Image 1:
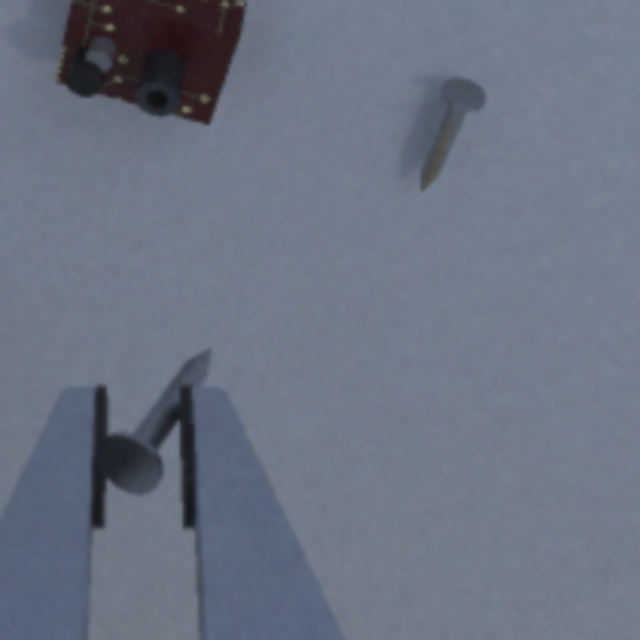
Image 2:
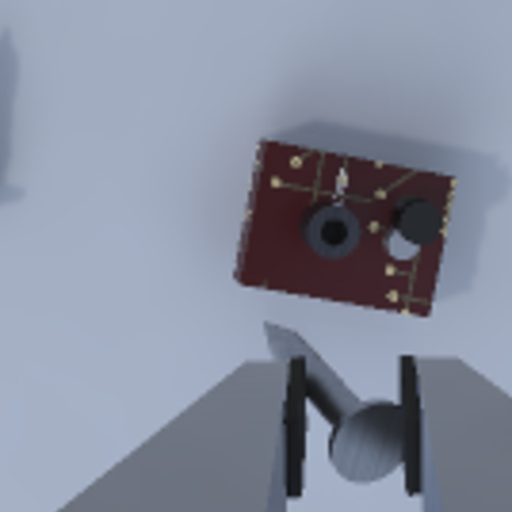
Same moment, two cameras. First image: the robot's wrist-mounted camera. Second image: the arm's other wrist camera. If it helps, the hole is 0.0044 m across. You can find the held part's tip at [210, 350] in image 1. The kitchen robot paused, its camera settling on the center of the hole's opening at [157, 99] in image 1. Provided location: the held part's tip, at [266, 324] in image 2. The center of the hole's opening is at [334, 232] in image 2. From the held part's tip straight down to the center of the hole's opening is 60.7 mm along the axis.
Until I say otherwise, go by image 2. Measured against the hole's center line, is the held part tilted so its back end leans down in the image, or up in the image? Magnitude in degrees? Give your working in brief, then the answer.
Tip at [266, 324]
20 mm back along its center line: [337, 403]
If it were straight, that would be at [288, 354]
The difference has a component of 54.3 px down in the image
At about 9.59 px/mm, that's 54.3 / 9.59 = 5.7 mm
Its back end leans asin(5.7 / 20) = 17° that way, so its tip points up in the image
So: down, 17°
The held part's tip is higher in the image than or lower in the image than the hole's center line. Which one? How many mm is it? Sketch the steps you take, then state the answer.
Tip at [266, 324], hole at [334, 232]
Gap along the axis ≈ 60.7 mm
Pushed straight in, it lands at [222, 264]
Its miss has a component of 30.2 px down in the image
Scale that way ≈ 6.26 px/mm
Offset = 30.2 / 6.26 = 4.8 mm
So: lower, 4.8 mm
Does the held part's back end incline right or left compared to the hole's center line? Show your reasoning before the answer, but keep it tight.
Tip at [266, 324]
20 mm back along its center line: [337, 403]
If it were straight, that would be at [288, 354]
The difference has a component of 50.9 px right
At about 9.63 px/mm, that's 50.9 / 9.63 = 5.3 mm
Its back end leans asin(5.3 / 20) = 15° that way, so its tip points left
So: right
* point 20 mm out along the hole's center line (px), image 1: [139, 171]
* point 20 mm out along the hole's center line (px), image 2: [356, 244]
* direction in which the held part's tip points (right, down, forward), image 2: [-0.42, -0.36, 0.83]
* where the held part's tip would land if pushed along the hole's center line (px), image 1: [251, 91]
